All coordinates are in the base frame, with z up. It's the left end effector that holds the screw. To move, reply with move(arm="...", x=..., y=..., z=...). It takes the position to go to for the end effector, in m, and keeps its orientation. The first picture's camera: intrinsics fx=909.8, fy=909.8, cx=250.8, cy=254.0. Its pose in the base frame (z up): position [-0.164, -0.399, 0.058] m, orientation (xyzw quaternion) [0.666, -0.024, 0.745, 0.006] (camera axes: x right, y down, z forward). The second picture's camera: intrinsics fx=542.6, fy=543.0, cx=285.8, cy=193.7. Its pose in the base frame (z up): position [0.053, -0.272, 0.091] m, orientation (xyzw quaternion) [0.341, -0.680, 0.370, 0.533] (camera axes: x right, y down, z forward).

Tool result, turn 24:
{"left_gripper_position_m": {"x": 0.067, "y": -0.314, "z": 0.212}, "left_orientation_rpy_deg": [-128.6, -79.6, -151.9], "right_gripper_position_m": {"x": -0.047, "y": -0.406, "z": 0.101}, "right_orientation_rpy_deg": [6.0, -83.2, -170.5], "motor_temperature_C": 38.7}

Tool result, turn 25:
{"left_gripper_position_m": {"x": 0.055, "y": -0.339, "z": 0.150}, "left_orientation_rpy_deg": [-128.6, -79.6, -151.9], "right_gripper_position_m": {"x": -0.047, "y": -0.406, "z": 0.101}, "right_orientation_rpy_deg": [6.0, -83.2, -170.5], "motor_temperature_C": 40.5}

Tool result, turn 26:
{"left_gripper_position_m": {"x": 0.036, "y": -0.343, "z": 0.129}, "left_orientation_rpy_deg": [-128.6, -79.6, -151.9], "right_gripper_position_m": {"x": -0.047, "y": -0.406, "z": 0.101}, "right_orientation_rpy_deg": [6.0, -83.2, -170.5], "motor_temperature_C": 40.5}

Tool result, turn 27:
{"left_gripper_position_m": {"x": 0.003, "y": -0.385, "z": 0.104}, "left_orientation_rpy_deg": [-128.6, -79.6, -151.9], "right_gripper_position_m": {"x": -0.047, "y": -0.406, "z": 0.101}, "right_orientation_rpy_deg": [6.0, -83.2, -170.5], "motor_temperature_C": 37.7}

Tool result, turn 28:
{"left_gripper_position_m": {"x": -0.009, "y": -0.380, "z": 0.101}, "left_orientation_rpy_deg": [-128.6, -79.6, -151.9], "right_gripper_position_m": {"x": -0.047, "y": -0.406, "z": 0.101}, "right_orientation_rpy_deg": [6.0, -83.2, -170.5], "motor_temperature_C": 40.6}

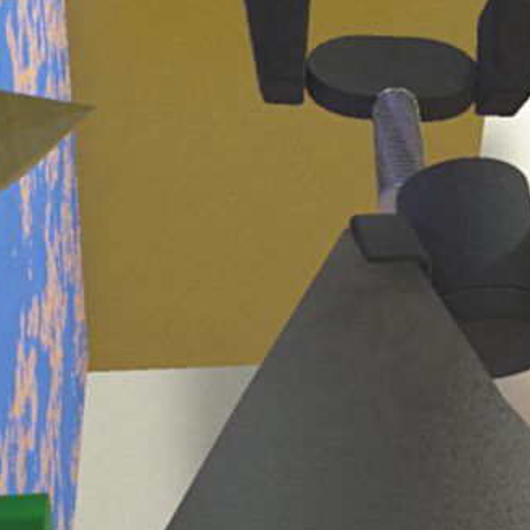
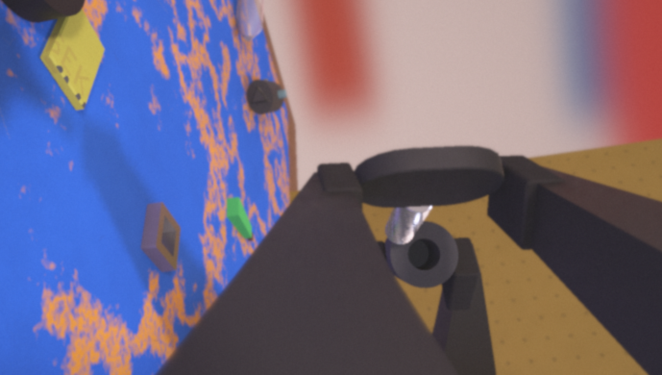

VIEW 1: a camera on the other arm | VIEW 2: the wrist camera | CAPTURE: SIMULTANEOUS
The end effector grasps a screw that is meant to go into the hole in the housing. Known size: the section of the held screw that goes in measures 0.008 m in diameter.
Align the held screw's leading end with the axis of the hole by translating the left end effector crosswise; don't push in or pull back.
move(arm="left", x=-0.015, y=-0.376, z=0.107)
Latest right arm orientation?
[6.0, -83.2, -170.5]
